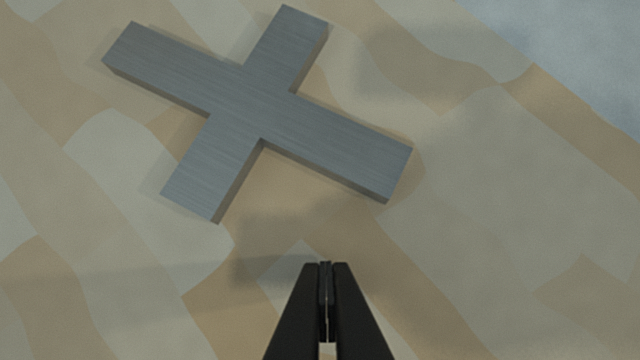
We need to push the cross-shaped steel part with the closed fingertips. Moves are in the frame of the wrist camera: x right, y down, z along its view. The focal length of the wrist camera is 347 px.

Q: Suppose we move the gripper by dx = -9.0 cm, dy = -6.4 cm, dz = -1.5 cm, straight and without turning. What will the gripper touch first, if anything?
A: Nothing

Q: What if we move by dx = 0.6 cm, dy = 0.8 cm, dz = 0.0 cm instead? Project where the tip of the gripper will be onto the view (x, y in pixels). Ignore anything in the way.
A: (342, 297)

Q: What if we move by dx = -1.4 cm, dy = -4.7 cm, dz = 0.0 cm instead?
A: (288, 152)

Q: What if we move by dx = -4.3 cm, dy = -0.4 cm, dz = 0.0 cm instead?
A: (212, 265)

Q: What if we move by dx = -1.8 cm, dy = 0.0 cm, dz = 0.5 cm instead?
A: (279, 272)

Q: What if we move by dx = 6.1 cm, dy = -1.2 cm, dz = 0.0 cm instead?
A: (488, 245)
